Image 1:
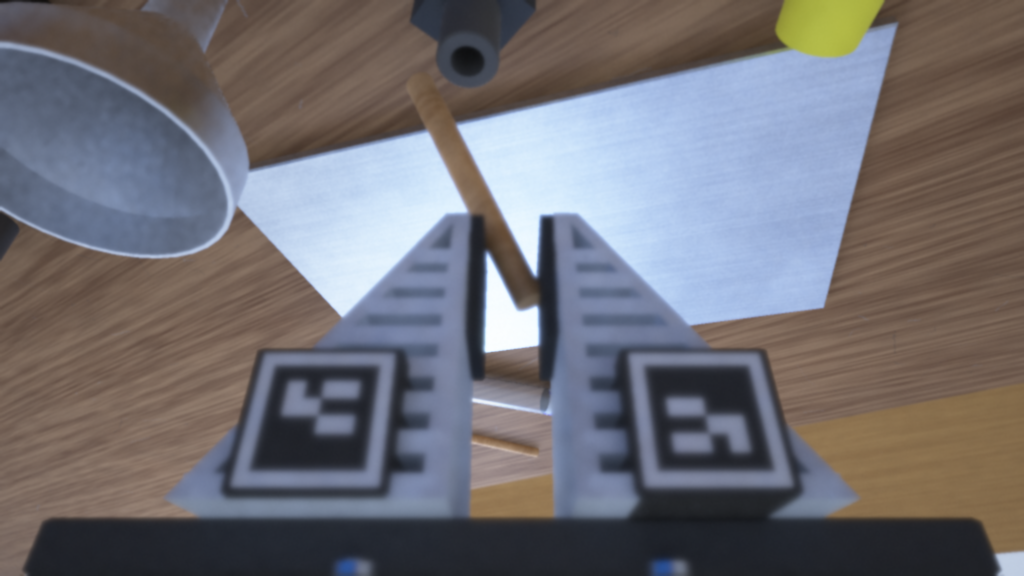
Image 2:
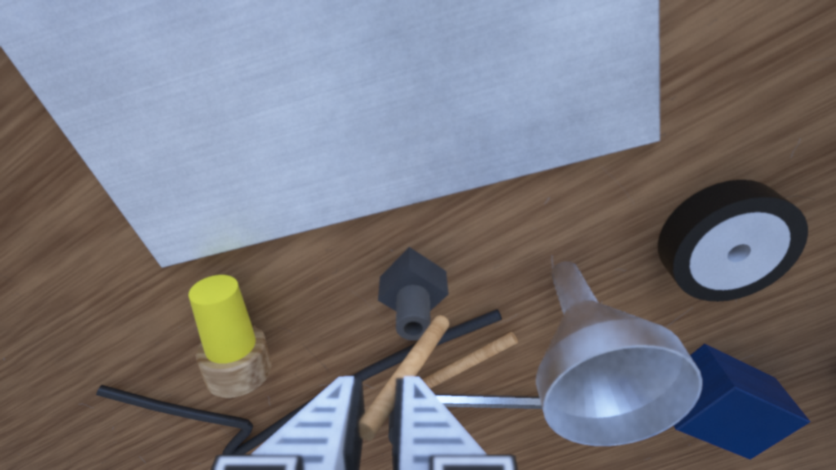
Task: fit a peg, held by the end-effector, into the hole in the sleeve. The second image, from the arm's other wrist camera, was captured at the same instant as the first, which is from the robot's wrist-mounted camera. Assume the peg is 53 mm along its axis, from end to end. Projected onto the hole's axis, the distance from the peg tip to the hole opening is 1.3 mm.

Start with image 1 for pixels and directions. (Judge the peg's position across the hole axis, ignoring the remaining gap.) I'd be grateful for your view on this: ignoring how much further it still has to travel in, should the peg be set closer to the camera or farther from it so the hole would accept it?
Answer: closer

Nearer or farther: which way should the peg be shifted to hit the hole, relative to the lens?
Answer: Nearer

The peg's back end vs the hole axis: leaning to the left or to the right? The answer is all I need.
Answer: right

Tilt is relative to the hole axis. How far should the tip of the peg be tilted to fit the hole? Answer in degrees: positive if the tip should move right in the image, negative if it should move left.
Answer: +26°

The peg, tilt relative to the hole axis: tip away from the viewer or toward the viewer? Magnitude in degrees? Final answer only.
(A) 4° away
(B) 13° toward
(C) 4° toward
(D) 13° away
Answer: C

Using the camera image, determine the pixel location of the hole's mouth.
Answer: (467, 61)

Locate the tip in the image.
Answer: (419, 83)

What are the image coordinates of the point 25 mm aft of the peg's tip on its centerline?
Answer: (466, 176)

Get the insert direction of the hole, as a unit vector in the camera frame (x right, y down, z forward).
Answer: [0.01, -0.81, 0.59]

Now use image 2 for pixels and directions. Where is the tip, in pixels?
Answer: (441, 322)

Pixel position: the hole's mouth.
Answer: (413, 328)

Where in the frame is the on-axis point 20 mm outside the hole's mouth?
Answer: (413, 373)

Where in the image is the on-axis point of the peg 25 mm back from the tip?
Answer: (411, 365)

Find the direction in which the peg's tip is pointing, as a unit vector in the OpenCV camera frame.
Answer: [0.41, -0.37, 0.84]

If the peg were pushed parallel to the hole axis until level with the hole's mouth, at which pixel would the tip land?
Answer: (441, 319)

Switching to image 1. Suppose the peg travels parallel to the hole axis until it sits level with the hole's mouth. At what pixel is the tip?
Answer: (420, 79)
